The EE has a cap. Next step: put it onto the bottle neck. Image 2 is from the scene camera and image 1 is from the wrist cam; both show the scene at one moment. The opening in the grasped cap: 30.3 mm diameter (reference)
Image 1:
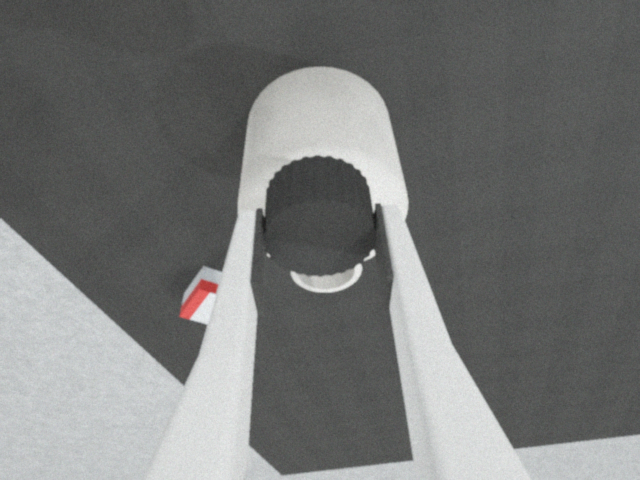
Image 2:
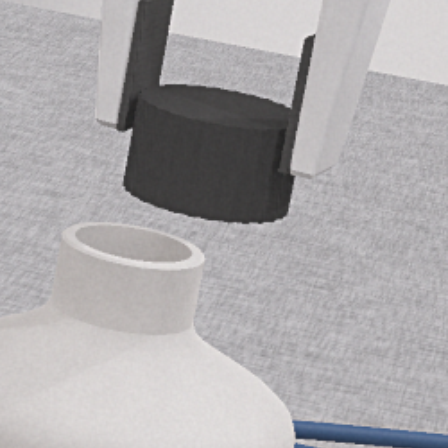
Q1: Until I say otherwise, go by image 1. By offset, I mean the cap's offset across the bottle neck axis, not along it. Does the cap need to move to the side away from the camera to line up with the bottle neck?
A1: Yes
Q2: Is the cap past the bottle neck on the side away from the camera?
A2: No
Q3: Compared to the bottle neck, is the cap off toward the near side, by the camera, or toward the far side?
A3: Toward the near side, 44 mm.
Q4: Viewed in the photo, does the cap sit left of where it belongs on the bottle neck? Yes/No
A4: Yes
